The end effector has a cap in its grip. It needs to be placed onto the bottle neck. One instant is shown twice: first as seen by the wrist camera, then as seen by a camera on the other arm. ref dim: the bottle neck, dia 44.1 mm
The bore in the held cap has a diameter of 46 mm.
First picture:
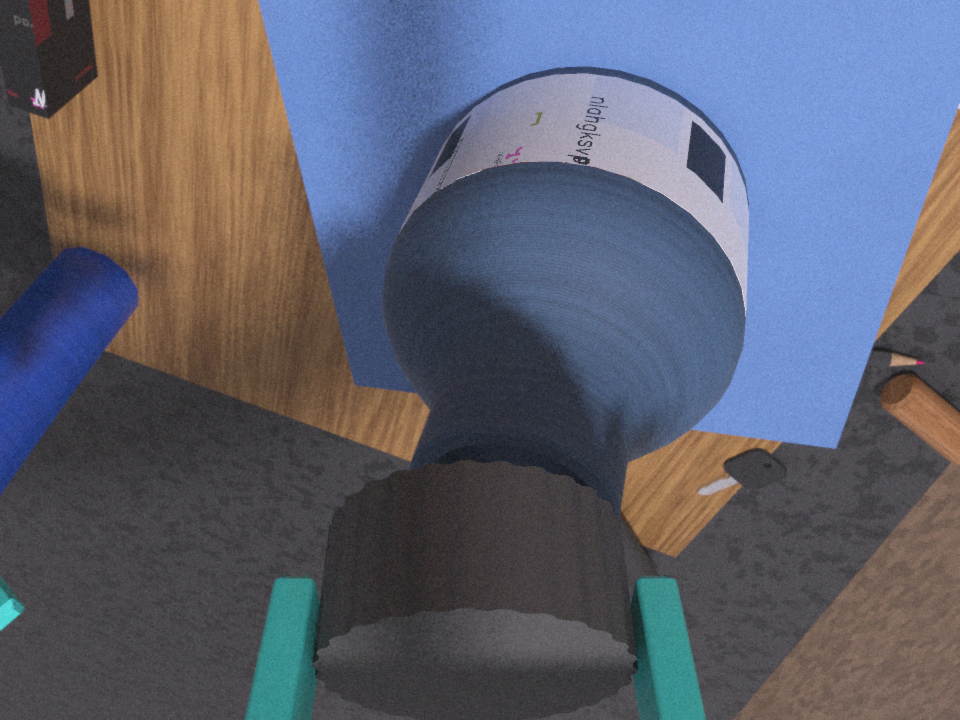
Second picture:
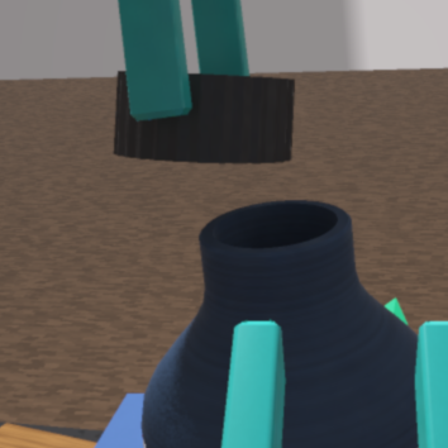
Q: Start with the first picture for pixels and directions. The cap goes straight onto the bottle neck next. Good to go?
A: No. Tilt the cap's rear end 14.2° left and 3.1° closer to the camera, pivoting on its leading end. Move the cap 4.6 mm right and 17.9 mm farther from the camera. Then guide it straight on.
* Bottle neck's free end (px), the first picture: (511, 501)
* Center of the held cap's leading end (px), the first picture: (475, 539)
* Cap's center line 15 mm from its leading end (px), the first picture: (475, 623)
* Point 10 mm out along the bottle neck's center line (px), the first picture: (500, 542)
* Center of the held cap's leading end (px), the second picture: (203, 156)
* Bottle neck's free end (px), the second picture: (275, 224)
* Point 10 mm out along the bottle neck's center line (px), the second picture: (271, 191)
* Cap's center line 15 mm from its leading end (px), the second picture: (206, 103)
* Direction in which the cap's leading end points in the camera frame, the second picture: [-0.05, 1.00, -0.02]
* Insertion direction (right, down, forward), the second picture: [0.08, 0.98, 0.20]
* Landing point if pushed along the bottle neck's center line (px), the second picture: (211, 228)
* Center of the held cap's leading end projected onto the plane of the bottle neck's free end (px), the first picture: (502, 443)
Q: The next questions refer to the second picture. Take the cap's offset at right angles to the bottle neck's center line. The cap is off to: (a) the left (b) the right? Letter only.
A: a
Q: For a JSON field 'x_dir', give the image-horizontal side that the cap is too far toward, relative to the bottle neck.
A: left
